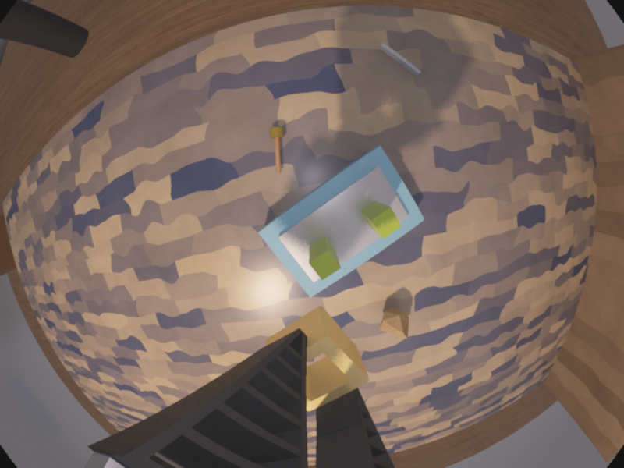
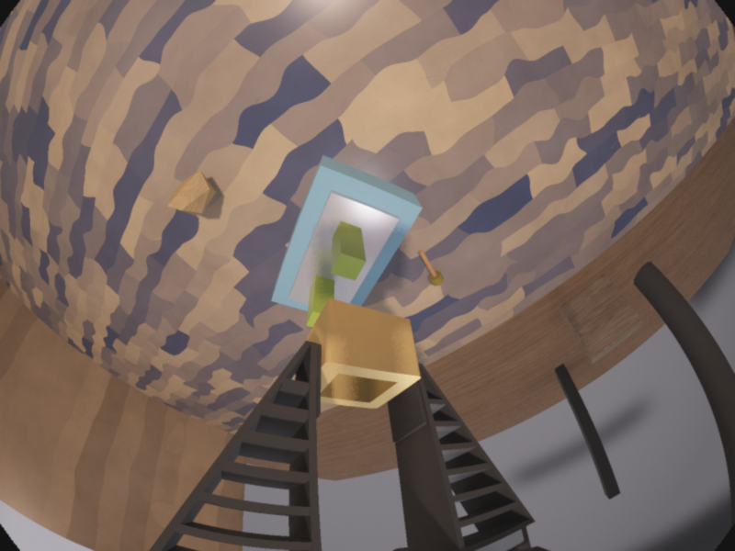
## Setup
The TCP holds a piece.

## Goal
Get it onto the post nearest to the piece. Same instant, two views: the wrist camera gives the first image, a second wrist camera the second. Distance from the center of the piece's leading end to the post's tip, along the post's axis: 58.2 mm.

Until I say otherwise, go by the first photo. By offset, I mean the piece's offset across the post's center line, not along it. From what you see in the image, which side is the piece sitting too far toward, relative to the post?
The left
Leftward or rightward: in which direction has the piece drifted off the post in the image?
Leftward
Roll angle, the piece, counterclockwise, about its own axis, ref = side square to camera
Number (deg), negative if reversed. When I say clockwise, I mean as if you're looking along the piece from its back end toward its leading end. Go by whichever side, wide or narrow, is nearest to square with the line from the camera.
31
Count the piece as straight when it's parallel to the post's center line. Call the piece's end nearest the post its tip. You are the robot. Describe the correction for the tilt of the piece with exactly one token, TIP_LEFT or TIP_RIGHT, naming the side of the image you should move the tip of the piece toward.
TIP_RIGHT
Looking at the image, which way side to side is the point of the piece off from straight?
Left
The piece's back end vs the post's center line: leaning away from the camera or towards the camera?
towards
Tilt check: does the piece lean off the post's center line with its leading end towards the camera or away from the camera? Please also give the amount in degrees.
away, 3°
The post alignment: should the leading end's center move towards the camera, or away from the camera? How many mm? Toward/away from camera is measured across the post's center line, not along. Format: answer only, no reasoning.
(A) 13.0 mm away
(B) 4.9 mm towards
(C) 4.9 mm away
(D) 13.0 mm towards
D
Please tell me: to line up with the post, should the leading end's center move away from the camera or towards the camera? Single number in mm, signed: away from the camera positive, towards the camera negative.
-13.0
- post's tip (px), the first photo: (325, 265)
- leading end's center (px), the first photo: (312, 344)
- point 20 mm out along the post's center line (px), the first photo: (327, 279)
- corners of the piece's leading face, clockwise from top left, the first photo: (264, 339), (320, 304), (357, 347), (305, 377)
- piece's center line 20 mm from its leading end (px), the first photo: (316, 377)
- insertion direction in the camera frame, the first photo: [0.00, -0.24, 0.97]
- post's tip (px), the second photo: (348, 267)
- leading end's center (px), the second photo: (354, 333)
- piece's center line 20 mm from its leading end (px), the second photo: (355, 386)
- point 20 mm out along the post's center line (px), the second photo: (349, 292)
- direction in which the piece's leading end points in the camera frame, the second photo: [-0.06, -0.69, 0.72]
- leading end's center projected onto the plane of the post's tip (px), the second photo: (348, 242)
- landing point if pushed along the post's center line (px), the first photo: (312, 285)
